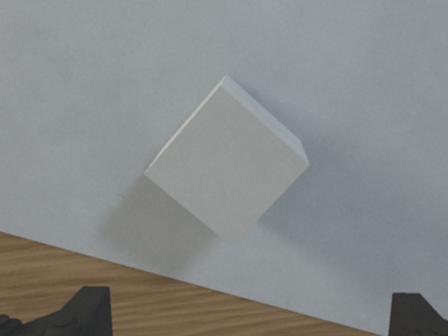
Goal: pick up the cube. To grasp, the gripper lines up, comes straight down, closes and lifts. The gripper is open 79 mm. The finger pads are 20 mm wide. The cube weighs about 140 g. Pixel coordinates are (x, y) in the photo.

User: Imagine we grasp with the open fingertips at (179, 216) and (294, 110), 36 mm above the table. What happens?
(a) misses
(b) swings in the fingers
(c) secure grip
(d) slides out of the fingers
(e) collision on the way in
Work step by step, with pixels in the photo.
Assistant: Way in: clear.
The fingers overlap it by 18 mm from their tips.
Width at the pads: 55 mm
Once gripped, the pads press on it about 5° from head-on.
Weight: about 140 g
Center of mass: (228, 155), 4 mm horizontally from the middle of where it's gripped
The pads can hold that.
Answer: c
